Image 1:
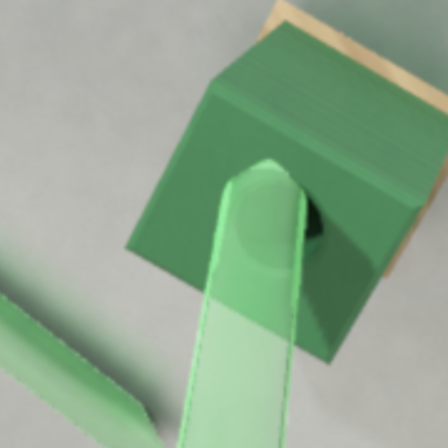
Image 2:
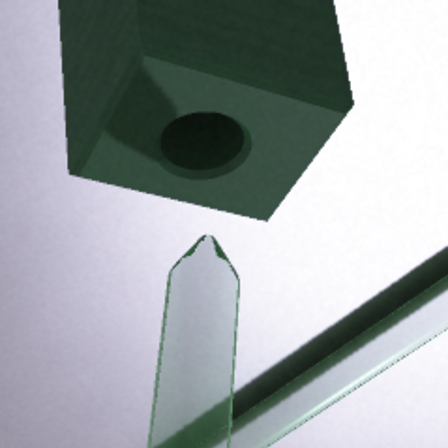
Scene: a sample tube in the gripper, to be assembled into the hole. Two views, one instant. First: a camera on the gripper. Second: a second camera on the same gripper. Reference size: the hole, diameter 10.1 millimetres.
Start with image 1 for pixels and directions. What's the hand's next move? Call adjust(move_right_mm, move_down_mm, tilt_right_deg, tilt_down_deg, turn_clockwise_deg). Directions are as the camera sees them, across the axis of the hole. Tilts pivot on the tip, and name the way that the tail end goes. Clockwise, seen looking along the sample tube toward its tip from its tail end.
adjust(-0.7, 8.8, -8, -14, 0)
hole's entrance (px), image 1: x=277, y=228
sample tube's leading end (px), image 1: x=268, y=168
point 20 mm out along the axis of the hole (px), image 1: x=237, y=285
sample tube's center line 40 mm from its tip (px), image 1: x=238, y=392
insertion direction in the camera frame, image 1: [0.15, -0.32, 0.93]
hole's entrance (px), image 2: x=202, y=146
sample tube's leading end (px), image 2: x=207, y=241
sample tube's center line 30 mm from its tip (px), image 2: x=191, y=419
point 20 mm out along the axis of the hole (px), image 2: x=219, y=283
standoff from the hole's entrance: 7.1 mm
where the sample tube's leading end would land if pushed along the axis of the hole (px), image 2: x=202, y=195
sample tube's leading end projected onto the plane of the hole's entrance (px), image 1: x=282, y=152
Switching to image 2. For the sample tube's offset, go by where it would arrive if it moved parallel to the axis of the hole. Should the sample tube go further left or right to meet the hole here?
right
